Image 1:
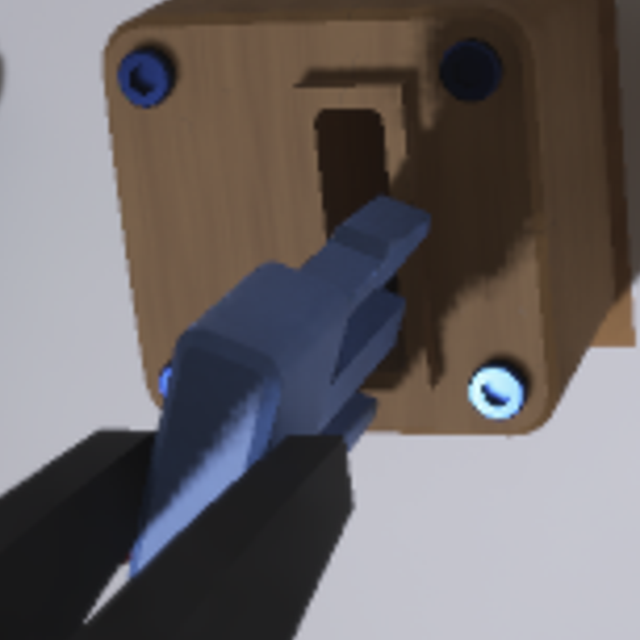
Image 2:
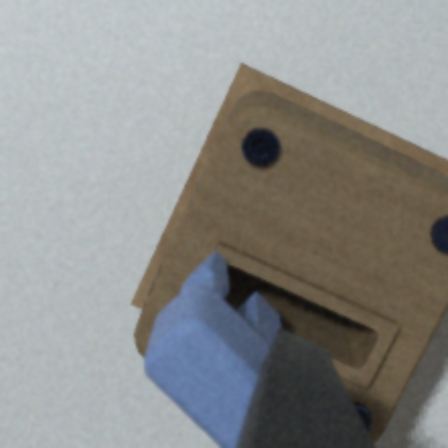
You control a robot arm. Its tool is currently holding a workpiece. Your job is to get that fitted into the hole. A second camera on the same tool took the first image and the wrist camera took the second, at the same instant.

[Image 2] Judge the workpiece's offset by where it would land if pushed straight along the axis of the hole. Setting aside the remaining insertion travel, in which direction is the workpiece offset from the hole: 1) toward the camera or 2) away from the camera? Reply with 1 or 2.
1
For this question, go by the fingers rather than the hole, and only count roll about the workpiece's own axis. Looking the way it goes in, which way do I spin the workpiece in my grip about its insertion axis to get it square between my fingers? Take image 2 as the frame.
Counterclockwise
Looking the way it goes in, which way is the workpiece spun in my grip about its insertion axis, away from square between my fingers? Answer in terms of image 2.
Clockwise
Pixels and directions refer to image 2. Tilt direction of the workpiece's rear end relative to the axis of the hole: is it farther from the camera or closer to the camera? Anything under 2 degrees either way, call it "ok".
ok
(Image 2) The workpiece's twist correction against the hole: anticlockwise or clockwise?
The twist correction is anticlockwise.
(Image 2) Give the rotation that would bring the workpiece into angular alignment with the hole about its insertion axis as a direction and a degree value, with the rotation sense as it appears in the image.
anticlockwise 21 deg
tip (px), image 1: (375, 309)
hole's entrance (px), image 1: (360, 242)
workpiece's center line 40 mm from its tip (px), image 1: (208, 495)
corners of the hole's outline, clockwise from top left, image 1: (312, 108), (382, 107), (408, 372), (341, 371)
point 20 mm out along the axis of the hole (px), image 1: (287, 319)
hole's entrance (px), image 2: (294, 317)
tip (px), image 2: (254, 314)
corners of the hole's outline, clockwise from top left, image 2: (225, 262), (381, 332), (361, 371), (206, 302)
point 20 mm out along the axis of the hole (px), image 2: (298, 364)
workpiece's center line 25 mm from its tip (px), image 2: (255, 373)
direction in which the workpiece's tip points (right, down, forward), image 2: [-0.02, -0.19, 0.98]
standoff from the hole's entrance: 2 mm
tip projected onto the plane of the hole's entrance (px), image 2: (254, 310)
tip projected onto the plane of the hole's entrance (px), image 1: (382, 301)
